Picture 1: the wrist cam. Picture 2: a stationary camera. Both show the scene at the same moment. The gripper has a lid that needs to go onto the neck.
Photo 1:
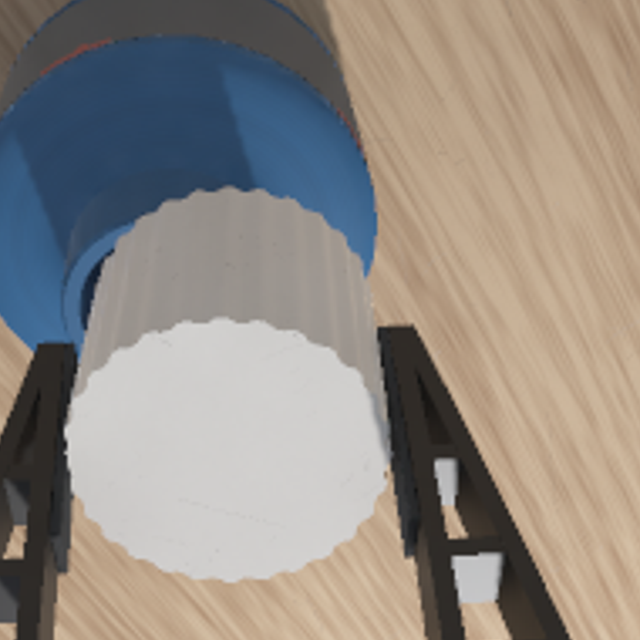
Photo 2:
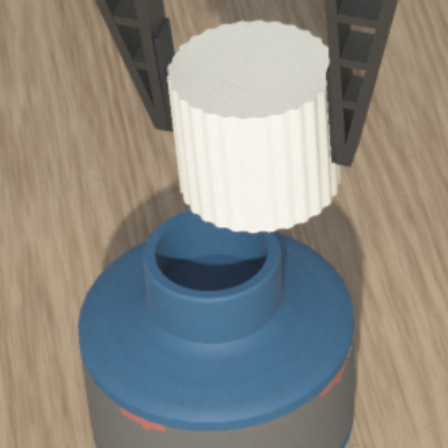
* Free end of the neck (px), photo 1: [168, 311]
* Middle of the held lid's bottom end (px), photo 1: [233, 313]
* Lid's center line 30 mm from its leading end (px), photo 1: [227, 450]
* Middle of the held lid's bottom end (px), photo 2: [260, 180]
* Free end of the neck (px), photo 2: [211, 251]
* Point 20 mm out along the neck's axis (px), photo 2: [206, 187]
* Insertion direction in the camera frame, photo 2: [-0.04, 0.72, 0.69]
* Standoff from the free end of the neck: 16.2 mm
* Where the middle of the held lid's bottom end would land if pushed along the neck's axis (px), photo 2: [263, 231]
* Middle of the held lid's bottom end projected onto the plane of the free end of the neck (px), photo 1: [231, 251]

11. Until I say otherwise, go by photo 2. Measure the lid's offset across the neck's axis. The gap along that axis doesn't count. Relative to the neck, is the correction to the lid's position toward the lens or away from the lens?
Toward the lens

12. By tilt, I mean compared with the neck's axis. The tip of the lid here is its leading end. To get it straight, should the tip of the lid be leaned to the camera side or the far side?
Lean it 3° to the far side.

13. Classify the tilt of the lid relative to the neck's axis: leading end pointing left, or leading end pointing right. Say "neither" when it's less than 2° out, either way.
neither

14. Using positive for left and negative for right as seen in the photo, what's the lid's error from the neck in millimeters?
-12.1 mm

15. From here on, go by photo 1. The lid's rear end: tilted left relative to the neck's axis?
Yes
